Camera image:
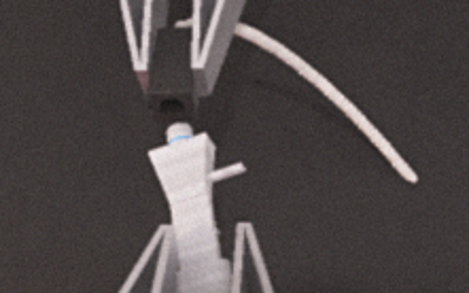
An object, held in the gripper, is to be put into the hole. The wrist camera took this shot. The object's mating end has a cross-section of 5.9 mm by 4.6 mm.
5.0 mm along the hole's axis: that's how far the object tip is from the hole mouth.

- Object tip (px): [179, 130]
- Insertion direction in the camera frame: [-0.03, -0.70, 0.71]
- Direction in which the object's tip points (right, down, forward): [-0.24, -0.79, 0.57]
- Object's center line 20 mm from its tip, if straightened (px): [170, 199]
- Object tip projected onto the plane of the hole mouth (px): [181, 115]
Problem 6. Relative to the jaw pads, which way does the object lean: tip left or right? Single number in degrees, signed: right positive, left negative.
-12
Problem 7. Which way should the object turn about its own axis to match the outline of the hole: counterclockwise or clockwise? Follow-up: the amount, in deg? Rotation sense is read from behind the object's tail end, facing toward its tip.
Hard to tell from this view: somewhere between 35° clockwise and 5° clockwise. I'd look again from closer, or from another side.
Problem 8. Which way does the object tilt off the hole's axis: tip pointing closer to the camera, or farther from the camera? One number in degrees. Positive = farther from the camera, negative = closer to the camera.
-6
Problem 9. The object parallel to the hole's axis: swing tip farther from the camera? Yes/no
Yes
